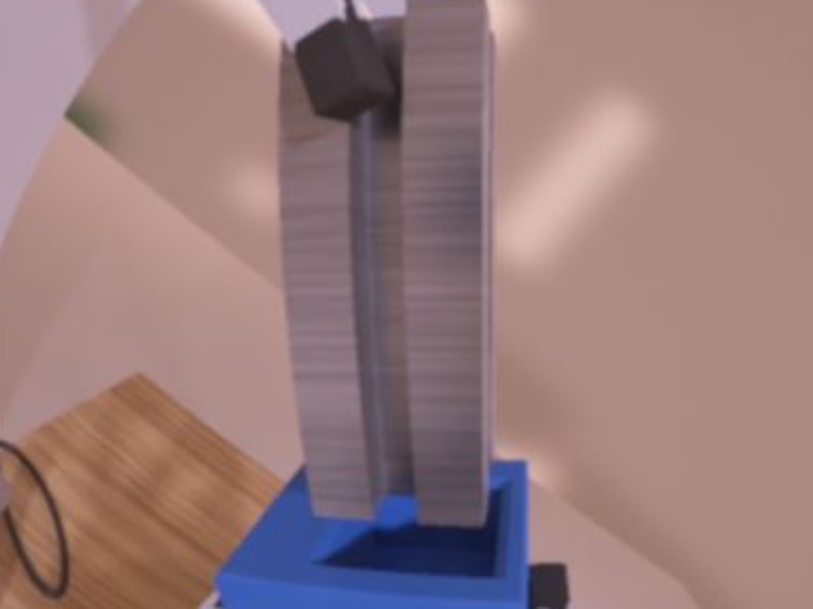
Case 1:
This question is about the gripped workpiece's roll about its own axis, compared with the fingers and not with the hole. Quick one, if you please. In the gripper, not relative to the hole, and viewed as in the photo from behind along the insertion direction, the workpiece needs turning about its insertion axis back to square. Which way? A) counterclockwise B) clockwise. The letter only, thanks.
B
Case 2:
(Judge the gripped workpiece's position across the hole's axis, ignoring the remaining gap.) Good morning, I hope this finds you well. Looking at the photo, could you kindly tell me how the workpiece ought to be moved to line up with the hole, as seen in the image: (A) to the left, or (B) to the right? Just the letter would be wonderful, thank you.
B
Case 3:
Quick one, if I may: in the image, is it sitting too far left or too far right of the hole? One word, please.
left
